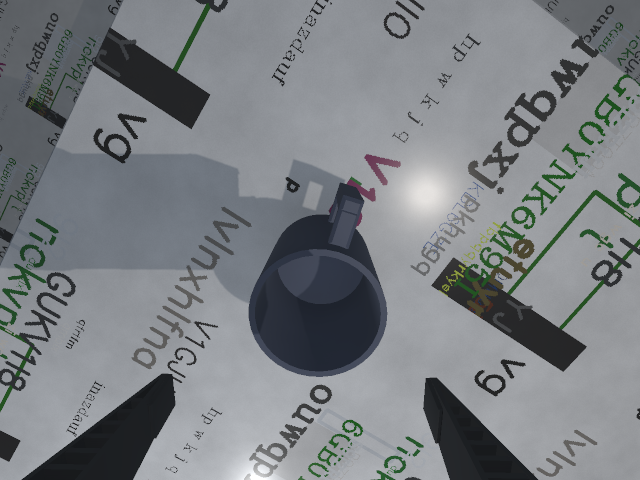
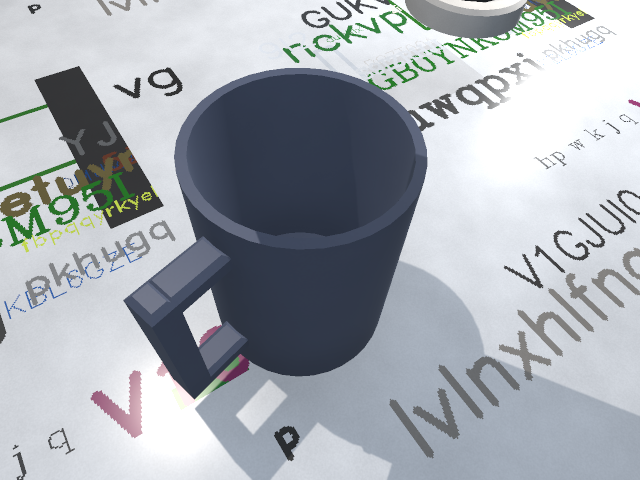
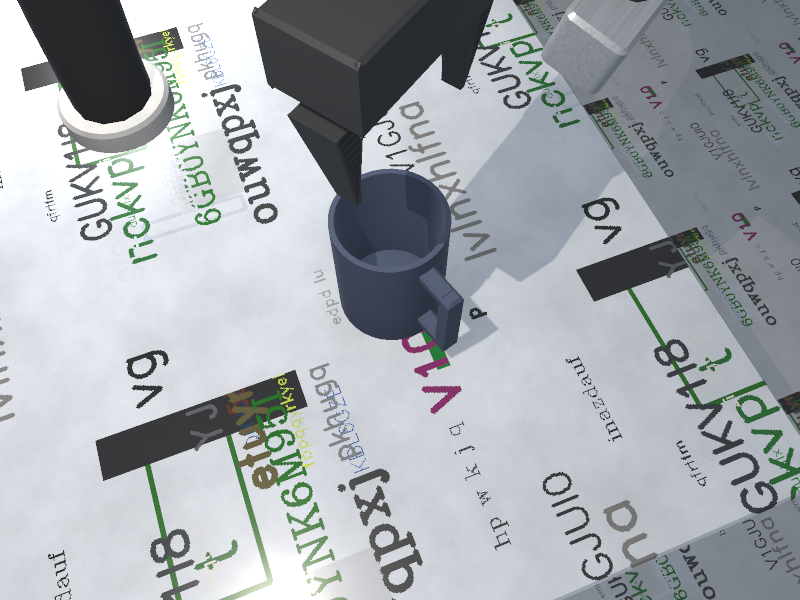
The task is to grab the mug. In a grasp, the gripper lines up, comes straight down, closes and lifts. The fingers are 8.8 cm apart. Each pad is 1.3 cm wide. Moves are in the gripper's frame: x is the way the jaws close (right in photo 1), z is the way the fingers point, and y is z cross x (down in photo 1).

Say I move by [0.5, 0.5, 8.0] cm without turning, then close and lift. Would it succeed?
Yes

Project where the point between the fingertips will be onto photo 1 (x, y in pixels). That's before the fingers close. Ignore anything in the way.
[318, 308]

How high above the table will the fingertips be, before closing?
9.2 cm
